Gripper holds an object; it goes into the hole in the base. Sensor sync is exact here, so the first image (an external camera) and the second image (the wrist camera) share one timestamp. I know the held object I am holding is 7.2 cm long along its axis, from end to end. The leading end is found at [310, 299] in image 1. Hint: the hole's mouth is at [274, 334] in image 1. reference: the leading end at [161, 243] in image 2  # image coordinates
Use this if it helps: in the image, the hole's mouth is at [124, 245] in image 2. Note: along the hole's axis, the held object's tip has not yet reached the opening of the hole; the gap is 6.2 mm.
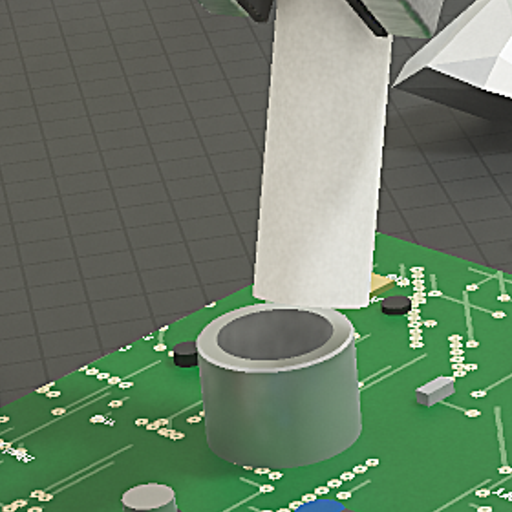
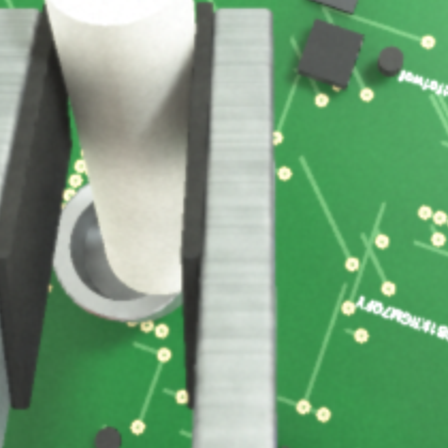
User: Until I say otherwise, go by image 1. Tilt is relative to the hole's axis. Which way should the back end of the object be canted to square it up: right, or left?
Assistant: It should be canted left.
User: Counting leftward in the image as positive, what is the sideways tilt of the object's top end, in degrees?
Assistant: -10°
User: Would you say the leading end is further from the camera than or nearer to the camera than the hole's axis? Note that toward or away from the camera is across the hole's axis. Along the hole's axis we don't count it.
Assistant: nearer
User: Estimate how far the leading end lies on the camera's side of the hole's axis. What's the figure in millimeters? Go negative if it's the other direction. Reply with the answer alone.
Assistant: 3.0
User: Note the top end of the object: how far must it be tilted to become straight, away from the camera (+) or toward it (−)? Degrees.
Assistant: -18°
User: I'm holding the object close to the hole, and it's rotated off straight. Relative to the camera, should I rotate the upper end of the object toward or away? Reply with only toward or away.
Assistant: toward
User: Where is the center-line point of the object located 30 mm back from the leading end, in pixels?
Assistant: [329, 84]
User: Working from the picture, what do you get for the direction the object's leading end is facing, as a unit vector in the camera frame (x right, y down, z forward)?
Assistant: [-0.09, 0.99, 0.12]
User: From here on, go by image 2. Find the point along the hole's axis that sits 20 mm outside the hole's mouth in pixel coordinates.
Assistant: [106, 234]
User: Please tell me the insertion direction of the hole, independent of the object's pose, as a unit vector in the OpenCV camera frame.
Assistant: [0.03, 0.24, 0.97]
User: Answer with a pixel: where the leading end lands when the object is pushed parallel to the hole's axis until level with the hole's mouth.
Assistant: [165, 246]
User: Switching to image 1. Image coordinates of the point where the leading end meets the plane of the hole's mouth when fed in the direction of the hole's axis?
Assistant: [314, 339]
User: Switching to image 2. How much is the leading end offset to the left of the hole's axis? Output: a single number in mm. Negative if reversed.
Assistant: -6.2
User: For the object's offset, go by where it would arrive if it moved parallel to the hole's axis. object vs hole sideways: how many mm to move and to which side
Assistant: 6.2 mm, left
